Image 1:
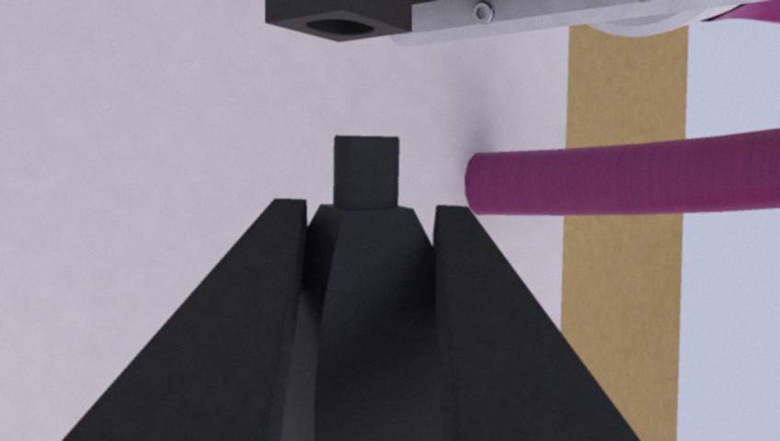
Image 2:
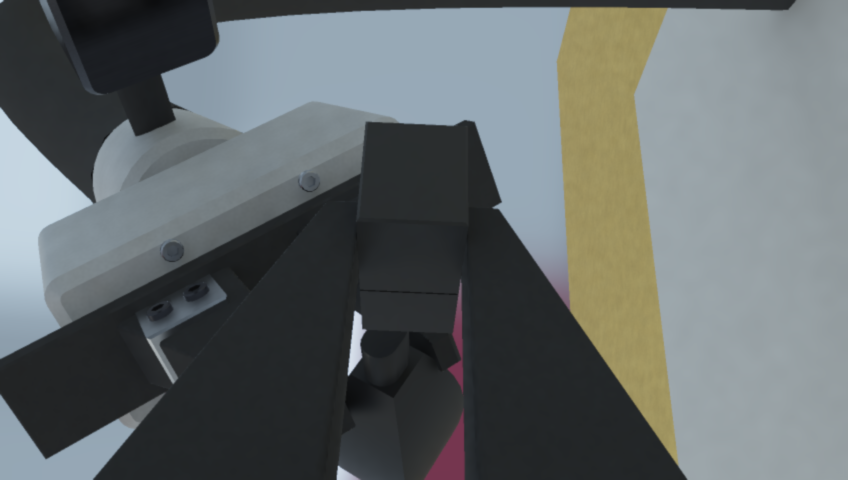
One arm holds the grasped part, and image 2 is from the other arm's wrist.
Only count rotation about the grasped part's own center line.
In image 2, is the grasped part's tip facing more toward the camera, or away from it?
toward
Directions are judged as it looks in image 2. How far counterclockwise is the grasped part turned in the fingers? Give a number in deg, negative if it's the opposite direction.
+25
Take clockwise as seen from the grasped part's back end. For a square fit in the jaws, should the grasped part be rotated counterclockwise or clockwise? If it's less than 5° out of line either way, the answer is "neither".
counterclockwise
